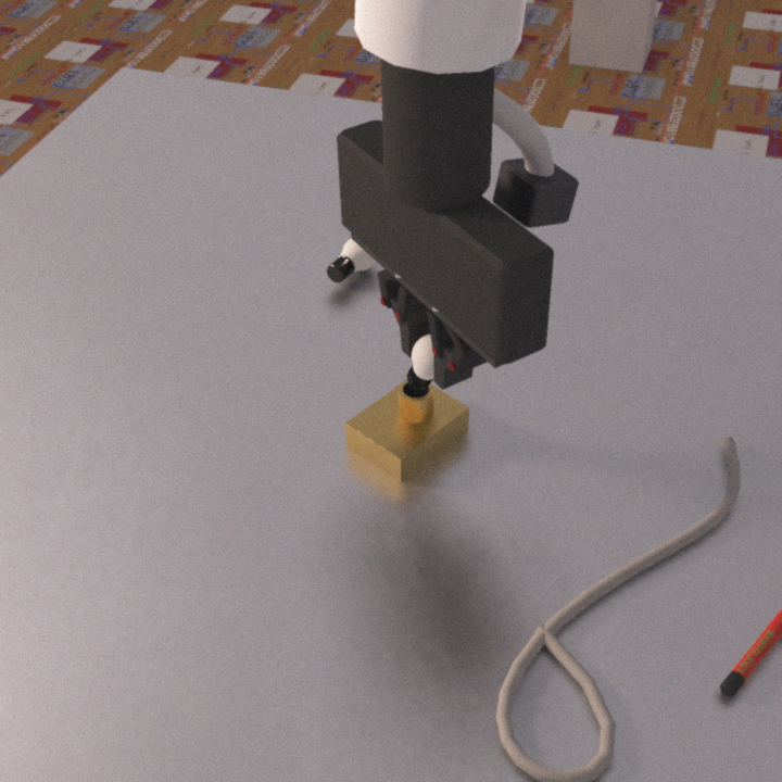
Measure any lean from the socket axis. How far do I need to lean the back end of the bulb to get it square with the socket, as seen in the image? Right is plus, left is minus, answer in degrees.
-17°
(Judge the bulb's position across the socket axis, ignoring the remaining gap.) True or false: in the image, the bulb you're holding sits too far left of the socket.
False
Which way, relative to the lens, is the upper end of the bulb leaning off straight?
Toward the lens
